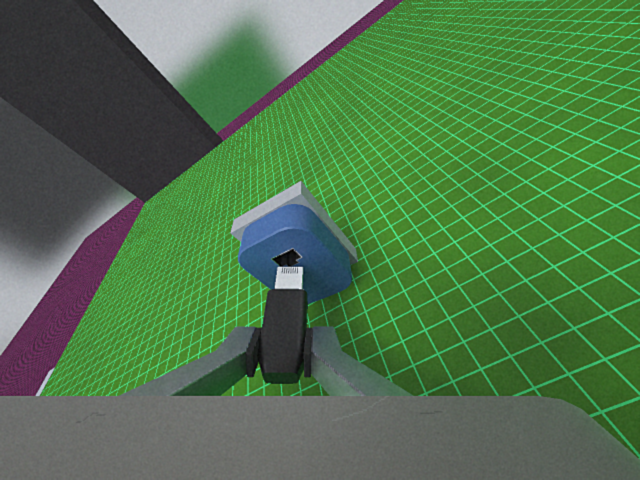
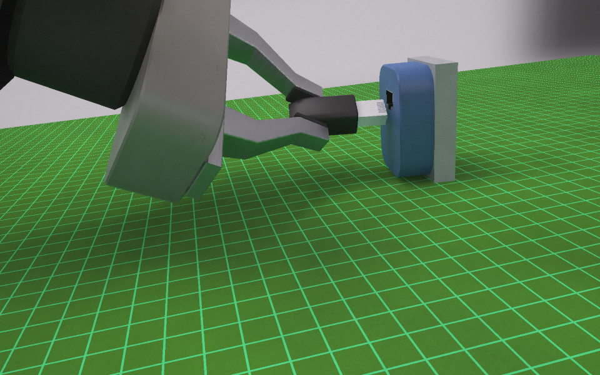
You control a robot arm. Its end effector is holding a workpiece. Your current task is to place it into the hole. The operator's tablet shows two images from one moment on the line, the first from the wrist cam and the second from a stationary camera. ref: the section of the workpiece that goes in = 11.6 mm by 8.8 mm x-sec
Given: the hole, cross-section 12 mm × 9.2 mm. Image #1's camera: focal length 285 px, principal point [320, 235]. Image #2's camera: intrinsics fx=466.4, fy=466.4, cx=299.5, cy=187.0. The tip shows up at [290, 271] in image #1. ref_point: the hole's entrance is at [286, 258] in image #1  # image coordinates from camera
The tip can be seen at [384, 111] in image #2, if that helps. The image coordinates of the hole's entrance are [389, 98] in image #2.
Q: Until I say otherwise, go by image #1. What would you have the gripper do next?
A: Swing the workpiece's rear end 3 degrees right, pivoting on its tip. Turn it 32 degrees counterclockwise, as seen from its rear end. Move the workpiece 2 mm left and 7 mm toward the camera. Then push it straight in.
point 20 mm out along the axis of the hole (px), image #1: [284, 294]
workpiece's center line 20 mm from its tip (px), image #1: [287, 307]
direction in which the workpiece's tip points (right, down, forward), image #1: [0.00, -0.69, 0.72]
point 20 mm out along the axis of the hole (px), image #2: [349, 102]
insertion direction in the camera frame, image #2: [0.99, -0.11, 0.04]
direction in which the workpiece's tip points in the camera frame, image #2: [1.00, -0.07, 0.01]
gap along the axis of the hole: 2 mm
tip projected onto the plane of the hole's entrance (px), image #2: [388, 111]
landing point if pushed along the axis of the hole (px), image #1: [290, 268]
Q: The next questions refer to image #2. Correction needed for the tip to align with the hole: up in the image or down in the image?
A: up
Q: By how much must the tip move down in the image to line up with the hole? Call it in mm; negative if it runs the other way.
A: -6
